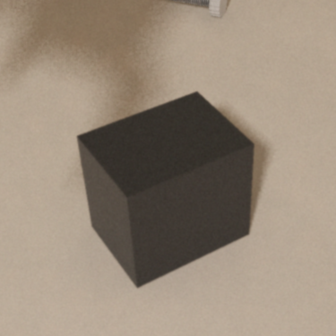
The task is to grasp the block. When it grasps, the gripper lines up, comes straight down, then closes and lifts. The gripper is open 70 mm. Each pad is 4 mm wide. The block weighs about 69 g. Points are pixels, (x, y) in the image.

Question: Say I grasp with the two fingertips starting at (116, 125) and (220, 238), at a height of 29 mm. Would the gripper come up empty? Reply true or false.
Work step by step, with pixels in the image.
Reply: Way in: clear.
The fingers overlap it by 15 mm from their tips.
Width at the pads: 35 mm
Once gripped, the pads press on it head-on.
Weight: about 69 g
Center of mass: (167, 187), 2 mm horizontally from the middle of where it's gripped
The pads can hold that.
Answer: false
